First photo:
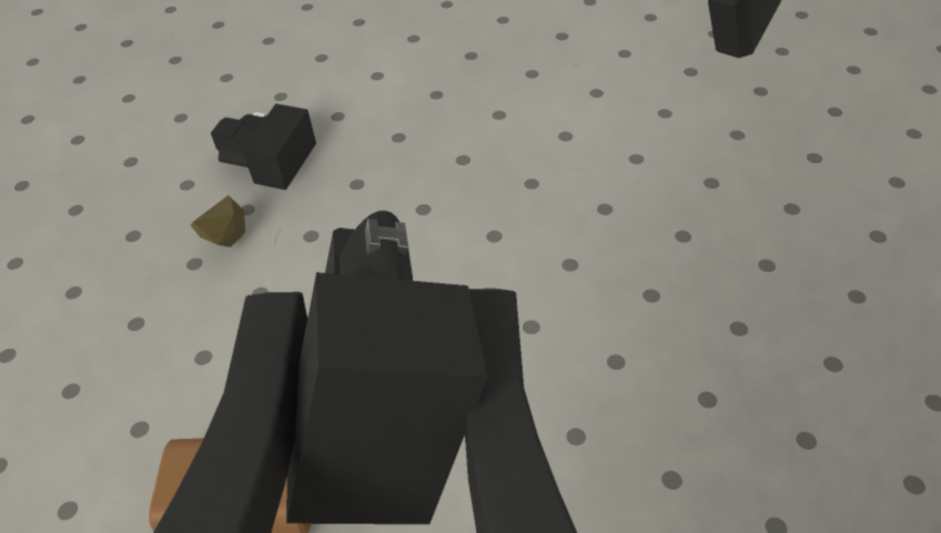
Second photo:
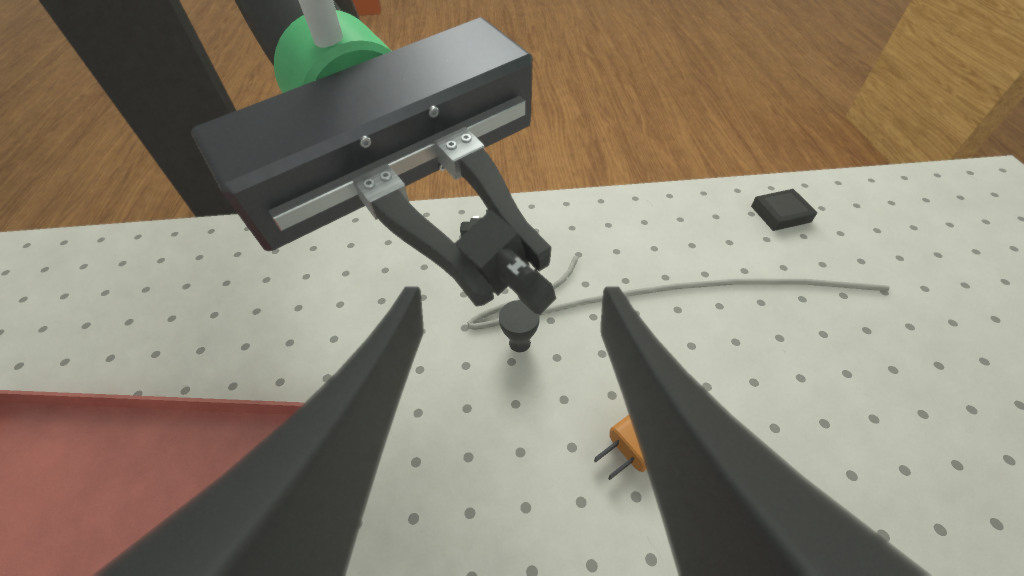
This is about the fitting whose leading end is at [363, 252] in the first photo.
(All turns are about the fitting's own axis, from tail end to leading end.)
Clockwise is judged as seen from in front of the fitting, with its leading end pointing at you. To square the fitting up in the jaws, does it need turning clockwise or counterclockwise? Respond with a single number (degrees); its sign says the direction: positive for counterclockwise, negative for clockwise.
-15

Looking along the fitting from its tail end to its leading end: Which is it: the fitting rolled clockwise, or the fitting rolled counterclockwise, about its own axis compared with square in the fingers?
Clockwise
